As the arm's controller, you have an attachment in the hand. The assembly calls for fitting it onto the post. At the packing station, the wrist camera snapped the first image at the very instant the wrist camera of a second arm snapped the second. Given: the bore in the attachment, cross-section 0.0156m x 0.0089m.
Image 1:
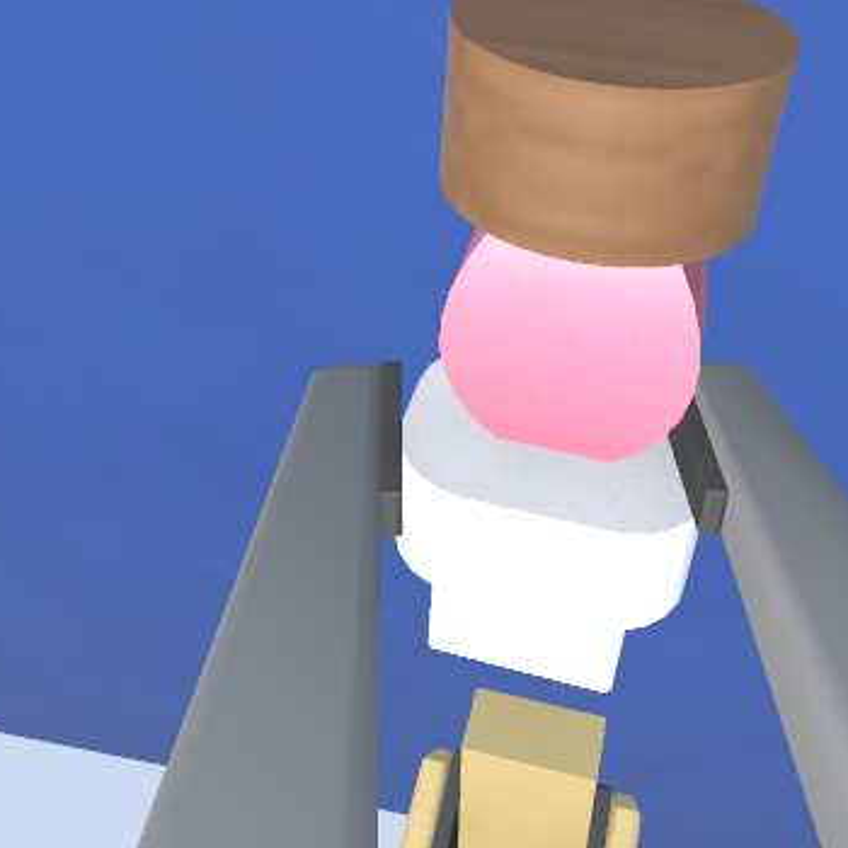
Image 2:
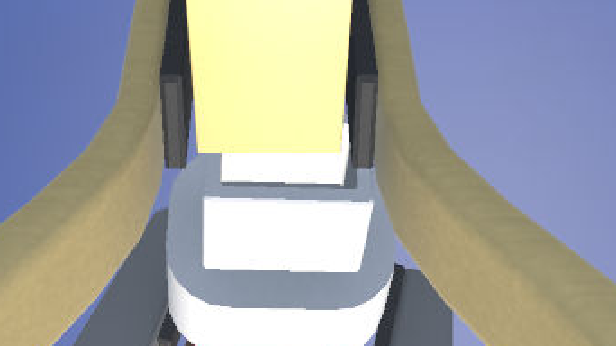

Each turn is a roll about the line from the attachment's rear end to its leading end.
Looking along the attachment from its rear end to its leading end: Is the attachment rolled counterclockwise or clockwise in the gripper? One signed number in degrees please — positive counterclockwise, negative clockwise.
-16.1

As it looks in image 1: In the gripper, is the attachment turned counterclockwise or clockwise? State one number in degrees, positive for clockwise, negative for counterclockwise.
16.1

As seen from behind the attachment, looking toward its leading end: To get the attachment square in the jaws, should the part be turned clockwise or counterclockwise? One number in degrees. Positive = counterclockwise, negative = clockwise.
16.1
